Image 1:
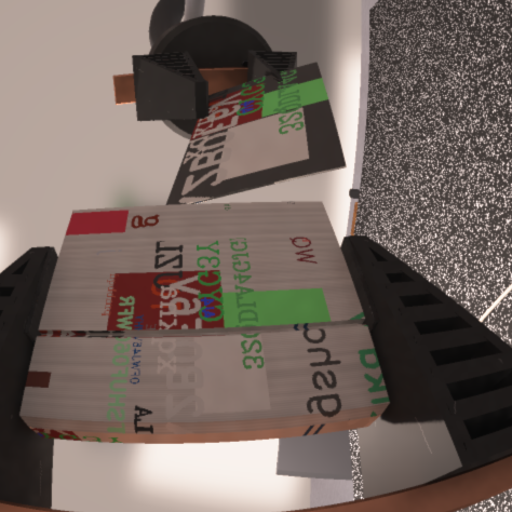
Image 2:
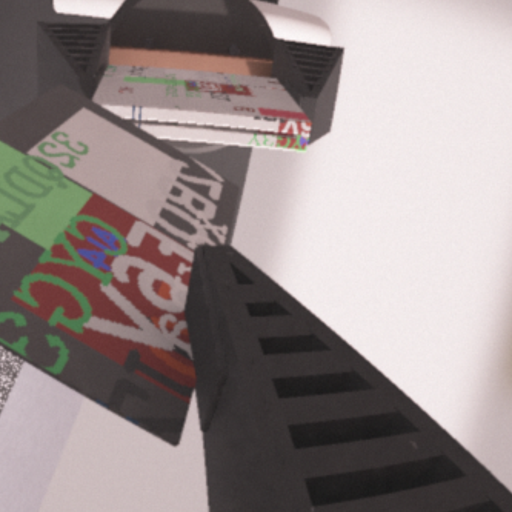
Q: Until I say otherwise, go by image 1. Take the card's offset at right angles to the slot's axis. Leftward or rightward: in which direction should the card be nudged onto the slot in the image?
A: Leftward
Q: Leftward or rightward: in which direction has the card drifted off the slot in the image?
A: Rightward
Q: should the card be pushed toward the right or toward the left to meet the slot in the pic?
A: toward the left
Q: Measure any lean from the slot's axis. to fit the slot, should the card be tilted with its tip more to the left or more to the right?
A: right
